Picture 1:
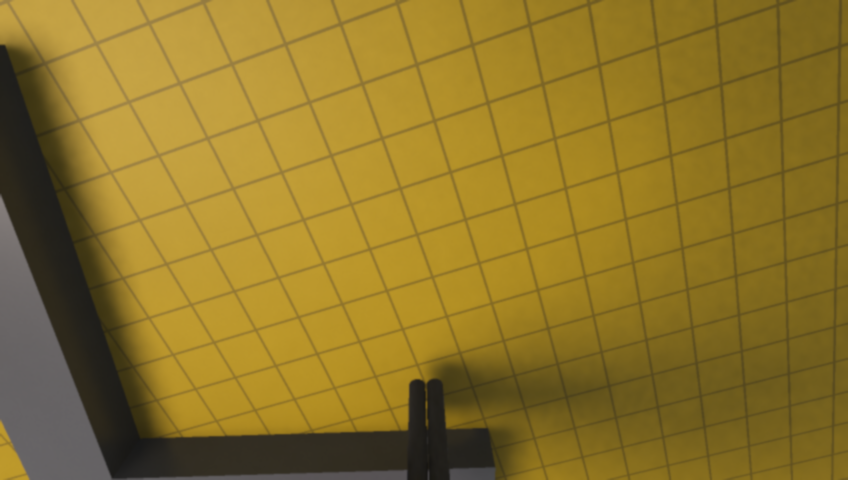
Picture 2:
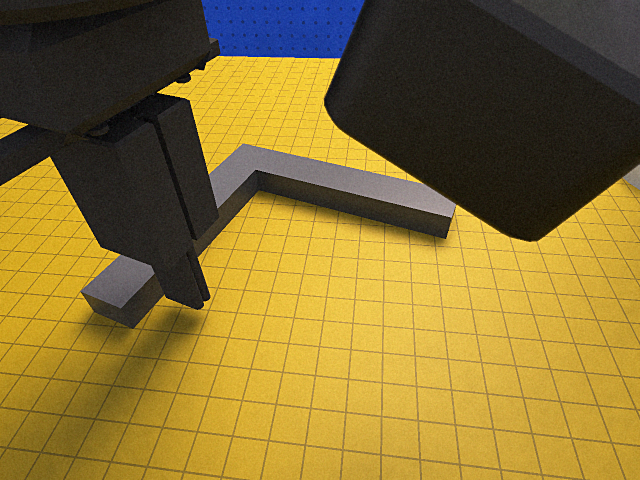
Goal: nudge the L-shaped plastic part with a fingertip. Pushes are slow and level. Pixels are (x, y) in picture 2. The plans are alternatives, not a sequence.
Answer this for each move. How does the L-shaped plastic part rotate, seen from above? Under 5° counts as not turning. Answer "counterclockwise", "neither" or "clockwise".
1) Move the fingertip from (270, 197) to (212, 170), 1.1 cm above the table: neither
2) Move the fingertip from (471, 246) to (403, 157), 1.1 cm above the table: counterclockwise
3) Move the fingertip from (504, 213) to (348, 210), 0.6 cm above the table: neither
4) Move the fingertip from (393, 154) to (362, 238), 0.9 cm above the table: clockwise
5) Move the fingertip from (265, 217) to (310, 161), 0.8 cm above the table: neither
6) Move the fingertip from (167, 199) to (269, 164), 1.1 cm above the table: clockwise
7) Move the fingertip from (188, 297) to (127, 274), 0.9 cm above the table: clockwise
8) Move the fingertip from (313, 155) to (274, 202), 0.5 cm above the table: neither
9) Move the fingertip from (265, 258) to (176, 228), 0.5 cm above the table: clockwise
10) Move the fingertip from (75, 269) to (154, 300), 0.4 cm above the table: counterclockwise
